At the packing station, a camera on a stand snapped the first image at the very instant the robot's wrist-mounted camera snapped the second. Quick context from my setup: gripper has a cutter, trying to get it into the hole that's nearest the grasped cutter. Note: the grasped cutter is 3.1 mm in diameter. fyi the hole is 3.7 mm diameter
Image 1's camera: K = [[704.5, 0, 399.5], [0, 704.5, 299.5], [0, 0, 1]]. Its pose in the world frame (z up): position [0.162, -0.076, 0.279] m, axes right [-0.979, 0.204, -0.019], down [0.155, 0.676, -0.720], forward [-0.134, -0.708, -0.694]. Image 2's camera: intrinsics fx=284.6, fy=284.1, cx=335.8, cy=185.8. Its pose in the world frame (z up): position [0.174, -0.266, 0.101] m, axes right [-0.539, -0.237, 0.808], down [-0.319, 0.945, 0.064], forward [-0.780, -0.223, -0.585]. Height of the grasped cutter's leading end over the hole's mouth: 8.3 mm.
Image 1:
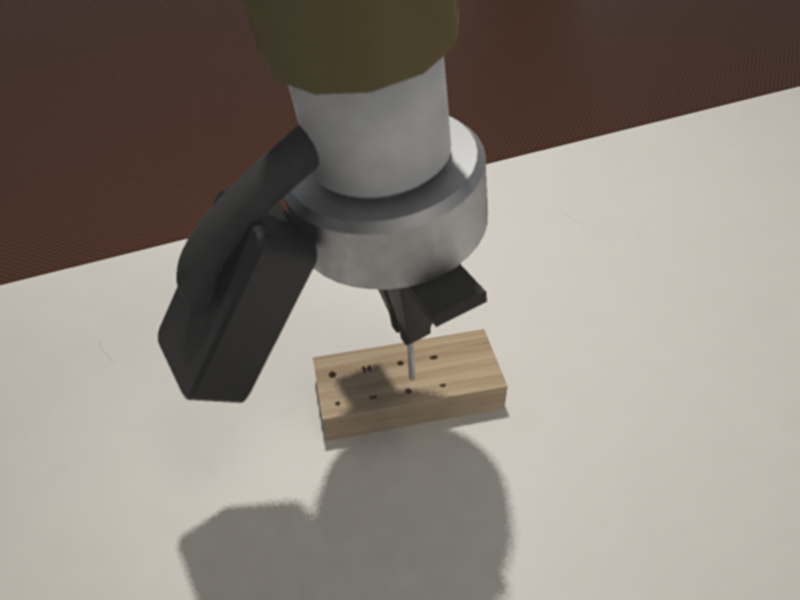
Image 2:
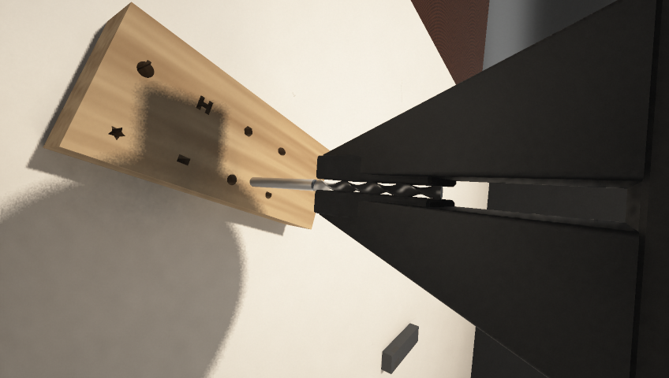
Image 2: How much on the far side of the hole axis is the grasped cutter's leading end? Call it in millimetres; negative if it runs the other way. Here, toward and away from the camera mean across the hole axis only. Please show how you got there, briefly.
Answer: Image 2: leading end at x=253, y=181, hole at x=232, y=179
Image 1: leading end at x=412, y=378, hole at x=408, y=391
Let g be the gap along the axis, d the offset away from image 2's camera, and s the offset downward in image 2
s ≈ 0.1 mm
In image 2 it looks 6.4 mm out along the axis: 0.56 g + 0.83 d = 6.4
In image 1 it looks 2.0 mm across the axis (right is positive): 0.89 d + 0.45 s = 2.0
Solving: g = 8.2 mm, d = 2.2 mm
Final answer: 2.2
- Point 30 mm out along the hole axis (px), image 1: x=407, y=348
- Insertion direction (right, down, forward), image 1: [0.02, 0.72, 0.69]
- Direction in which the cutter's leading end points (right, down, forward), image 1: [0.05, 0.73, 0.69]
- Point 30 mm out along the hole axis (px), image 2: x=297, y=185
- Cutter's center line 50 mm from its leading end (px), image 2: x=396, y=189
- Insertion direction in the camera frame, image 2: [-0.81, -0.06, 0.59]
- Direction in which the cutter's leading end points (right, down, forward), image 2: [-0.80, -0.04, 0.60]
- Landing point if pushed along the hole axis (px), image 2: x=237, y=180
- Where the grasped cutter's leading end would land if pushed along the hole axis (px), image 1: x=412, y=389
